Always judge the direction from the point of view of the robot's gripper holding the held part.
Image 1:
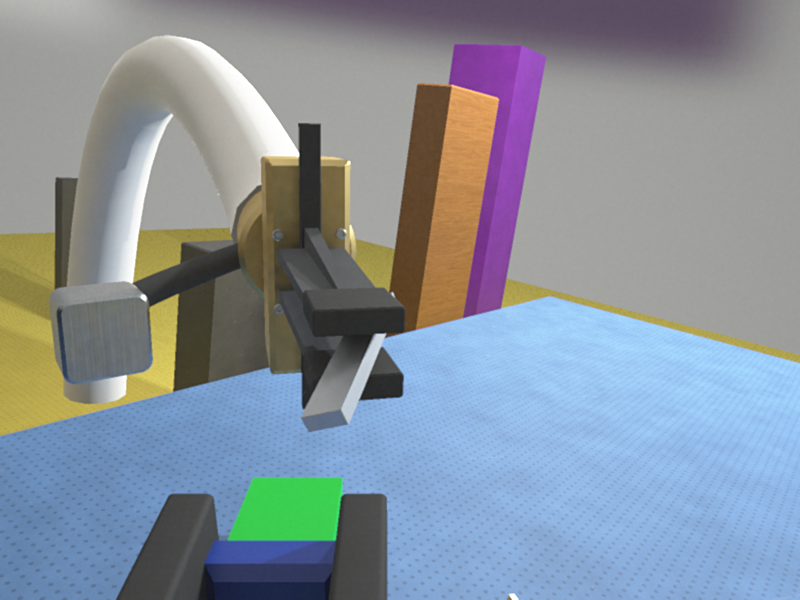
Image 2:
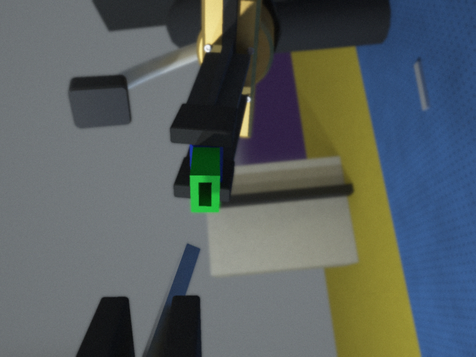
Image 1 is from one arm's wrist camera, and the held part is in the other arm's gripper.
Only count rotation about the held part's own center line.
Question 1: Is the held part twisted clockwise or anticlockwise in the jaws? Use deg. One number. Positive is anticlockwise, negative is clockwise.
-20
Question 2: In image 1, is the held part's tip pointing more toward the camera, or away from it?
Toward
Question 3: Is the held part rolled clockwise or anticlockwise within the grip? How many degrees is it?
20 degrees clockwise
